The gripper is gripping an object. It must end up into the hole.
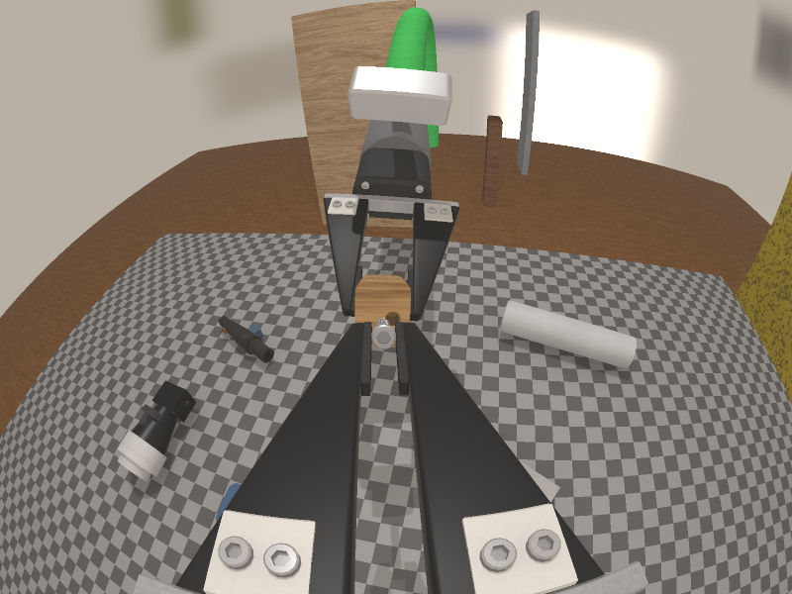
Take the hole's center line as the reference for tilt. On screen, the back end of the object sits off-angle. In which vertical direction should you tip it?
Down
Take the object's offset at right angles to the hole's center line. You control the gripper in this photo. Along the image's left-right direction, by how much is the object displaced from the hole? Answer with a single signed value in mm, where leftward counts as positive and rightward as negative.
+4.1 mm
